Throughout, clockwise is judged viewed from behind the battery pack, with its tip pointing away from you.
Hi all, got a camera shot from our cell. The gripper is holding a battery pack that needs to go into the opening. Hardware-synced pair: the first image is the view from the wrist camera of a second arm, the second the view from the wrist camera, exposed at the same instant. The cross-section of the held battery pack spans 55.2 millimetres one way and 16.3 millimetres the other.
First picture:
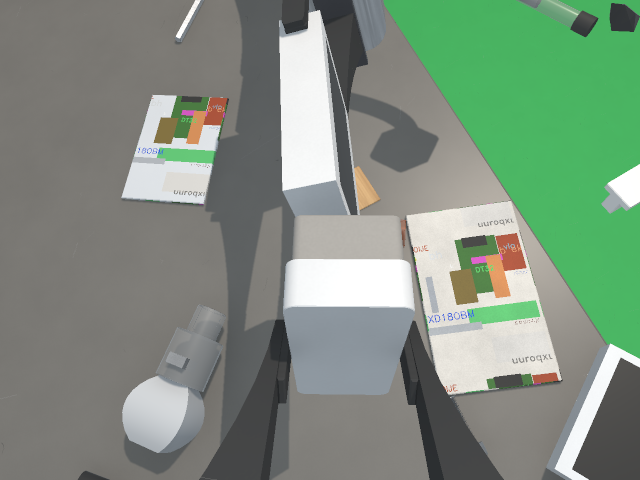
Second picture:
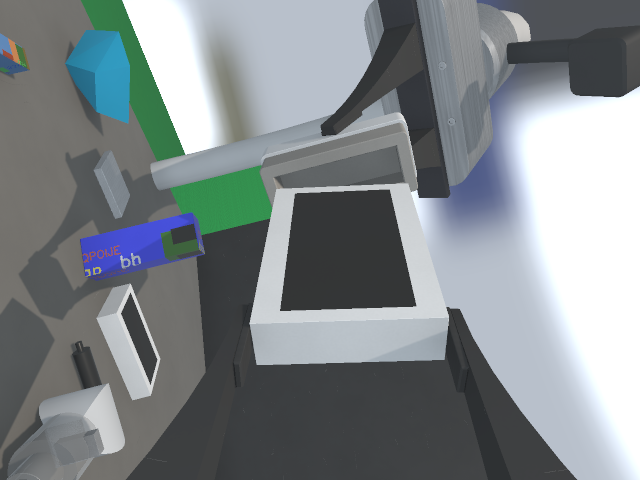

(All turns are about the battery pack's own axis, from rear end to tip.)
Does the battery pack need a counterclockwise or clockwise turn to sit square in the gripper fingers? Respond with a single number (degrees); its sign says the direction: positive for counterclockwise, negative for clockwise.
-3
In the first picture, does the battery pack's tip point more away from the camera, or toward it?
Toward
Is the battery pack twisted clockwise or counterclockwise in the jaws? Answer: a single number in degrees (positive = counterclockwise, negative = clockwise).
3
